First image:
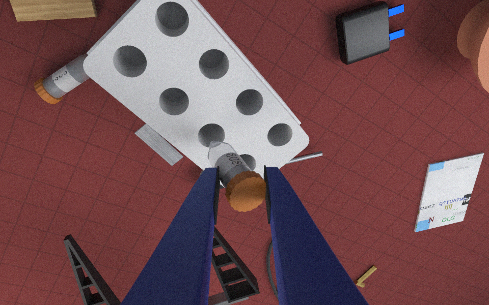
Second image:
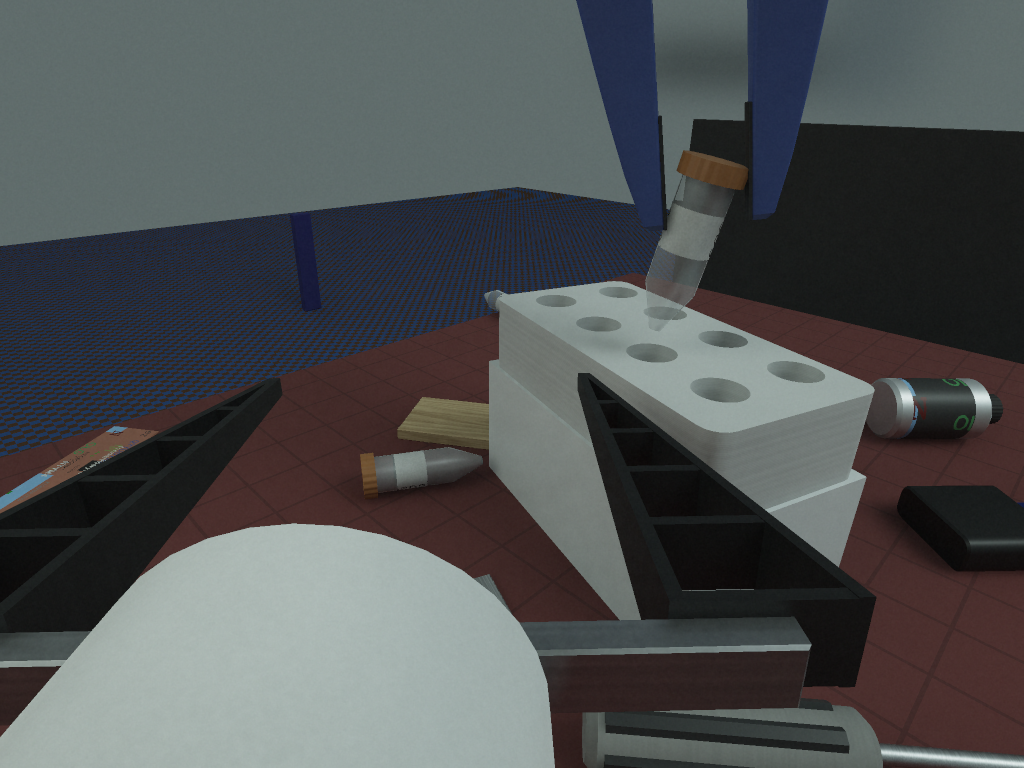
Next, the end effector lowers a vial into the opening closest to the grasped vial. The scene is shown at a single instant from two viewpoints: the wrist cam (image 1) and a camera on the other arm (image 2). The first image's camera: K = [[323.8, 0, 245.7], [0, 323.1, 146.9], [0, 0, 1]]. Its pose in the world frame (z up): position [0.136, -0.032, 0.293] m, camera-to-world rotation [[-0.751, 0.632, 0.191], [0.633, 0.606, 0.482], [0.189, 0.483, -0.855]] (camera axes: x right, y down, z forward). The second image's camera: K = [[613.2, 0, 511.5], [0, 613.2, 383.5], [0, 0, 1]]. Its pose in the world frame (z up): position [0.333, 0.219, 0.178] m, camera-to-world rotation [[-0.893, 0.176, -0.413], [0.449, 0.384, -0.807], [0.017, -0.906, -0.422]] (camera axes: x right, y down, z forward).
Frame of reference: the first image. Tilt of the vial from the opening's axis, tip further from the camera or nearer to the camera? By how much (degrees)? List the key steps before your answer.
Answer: Tip at (213, 143)
50 mm back along its center line: (242, 184)
If it were straight, that would be at (222, 187)
The difference has a component of 2.7 px further from the camera
At about 1.49 px/mm, that's 2.7 / 1.49 = 1.8 mm
Its back end leans asin(1.8 / 50) = 2° that way, so its tip points nearer to the camera
Answer: Nearer, 2 degrees

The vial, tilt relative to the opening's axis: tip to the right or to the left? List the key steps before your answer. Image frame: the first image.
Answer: Tip at (213, 143)
50 mm back along its center line: (242, 184)
If it were straight, that would be at (222, 187)
The difference has a component of 19.8 px to the right
At about 1.87 px/mm, that's 19.8 / 1.87 = 10.6 mm
Its back end leans asin(10.6 / 50) = 12° that way, so its tip points to the left
Answer: Left

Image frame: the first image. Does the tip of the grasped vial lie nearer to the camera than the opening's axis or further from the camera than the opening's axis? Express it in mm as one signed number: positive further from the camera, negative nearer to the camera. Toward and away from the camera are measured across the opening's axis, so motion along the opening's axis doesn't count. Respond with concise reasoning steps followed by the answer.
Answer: The first image: tip at (213, 143), opening at (211, 135)
The second image: tip at (654, 328), opening at (651, 352)
Let g be the gap along the axis, d the offset away from the first image's camera, and s the offset to the right in the first image
s ≈ -0.1 mm
In the first image it looks 5.3 mm out along the axis: 0.46 g + 0.89 d = 5.3
In the second image it looks 8.8 mm out along the axis: 0.93 g - 0.36 d + 0.05 s = 8.8
Solving: g = 9.8 mm, d = 0.9 mm
Answer: +0.9
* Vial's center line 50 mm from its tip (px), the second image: (705, 189)
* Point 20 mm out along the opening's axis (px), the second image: (658, 300)
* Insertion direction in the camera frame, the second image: [-0.02, 0.91, 0.42]
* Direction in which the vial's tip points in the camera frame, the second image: [-0.22, 0.86, 0.46]
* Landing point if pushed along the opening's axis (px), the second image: (651, 353)
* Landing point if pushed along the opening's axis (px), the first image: (211, 136)
